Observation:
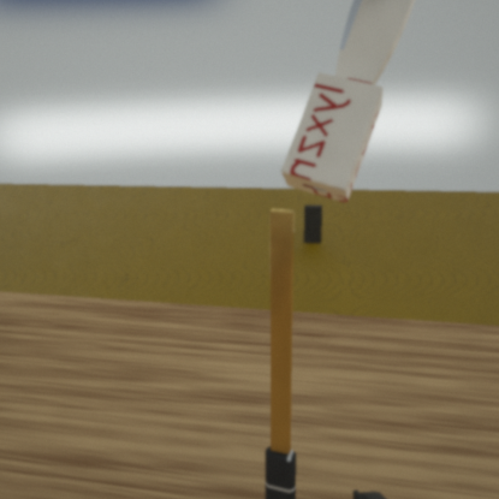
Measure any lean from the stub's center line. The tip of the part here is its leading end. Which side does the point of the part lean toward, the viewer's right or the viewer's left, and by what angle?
The viewer's left, 19°
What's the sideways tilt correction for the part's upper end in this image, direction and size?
Left, 19°
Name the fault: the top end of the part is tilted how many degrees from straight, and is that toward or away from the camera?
28 degrees away from the camera
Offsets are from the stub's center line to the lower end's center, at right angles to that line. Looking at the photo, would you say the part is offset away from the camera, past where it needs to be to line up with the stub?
Yes
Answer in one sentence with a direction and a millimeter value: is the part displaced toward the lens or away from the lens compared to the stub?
It is displaced 3.2 mm away from the lens.
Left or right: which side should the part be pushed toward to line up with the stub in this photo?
left
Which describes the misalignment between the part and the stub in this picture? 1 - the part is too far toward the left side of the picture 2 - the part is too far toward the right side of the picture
2
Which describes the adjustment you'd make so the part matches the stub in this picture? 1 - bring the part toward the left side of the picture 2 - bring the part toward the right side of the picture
1
